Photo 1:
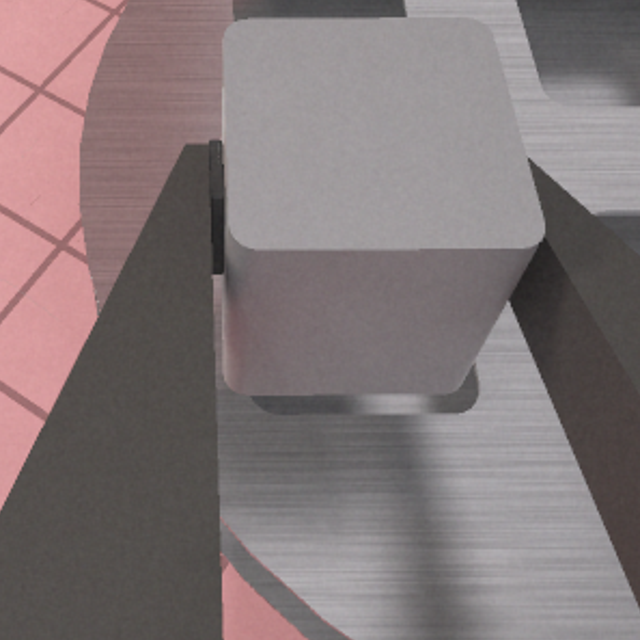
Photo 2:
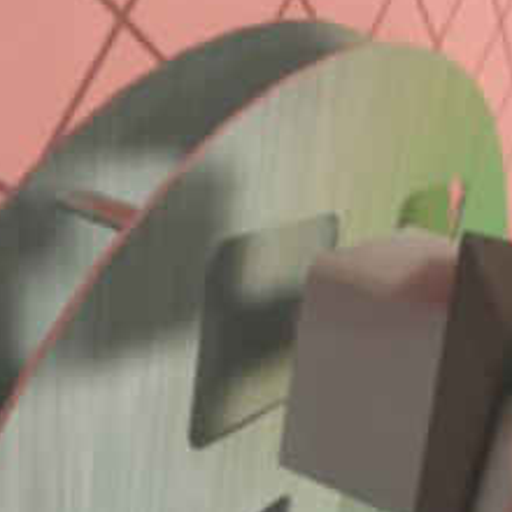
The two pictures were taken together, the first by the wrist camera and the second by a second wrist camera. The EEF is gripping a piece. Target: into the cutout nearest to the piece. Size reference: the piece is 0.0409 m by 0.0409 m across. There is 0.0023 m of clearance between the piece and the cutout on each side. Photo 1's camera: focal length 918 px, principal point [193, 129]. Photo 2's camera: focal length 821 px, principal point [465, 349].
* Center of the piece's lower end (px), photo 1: [334, 285]
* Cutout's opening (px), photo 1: [354, 305]
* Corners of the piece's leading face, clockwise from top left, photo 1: [219, 192], [429, 191], [467, 394], [223, 395]
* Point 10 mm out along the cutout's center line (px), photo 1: [361, 282]
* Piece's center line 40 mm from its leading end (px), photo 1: [363, 155]
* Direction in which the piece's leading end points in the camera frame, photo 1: [0.01, 0.61, 0.79]
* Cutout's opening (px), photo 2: [269, 326]
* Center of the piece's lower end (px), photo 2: [350, 340]
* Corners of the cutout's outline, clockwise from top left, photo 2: [210, 242], [343, 209], [312, 387], [185, 459]
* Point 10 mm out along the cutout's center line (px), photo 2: [309, 342]
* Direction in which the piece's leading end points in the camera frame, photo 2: [-0.90, -0.33, 0.28]
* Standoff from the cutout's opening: 2.29 cm
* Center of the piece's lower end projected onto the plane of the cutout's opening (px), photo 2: [252, 301]
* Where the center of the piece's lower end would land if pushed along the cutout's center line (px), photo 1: [320, 339]

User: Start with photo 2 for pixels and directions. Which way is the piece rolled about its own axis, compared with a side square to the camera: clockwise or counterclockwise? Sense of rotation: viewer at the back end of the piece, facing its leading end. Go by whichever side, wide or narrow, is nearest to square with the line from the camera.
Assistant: Counterclockwise

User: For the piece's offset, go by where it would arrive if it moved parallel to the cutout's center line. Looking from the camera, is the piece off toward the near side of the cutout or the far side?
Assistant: Near side

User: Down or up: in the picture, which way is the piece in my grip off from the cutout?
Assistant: up

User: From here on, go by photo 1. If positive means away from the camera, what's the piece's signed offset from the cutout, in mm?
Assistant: -9.5 mm

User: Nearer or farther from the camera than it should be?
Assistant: nearer
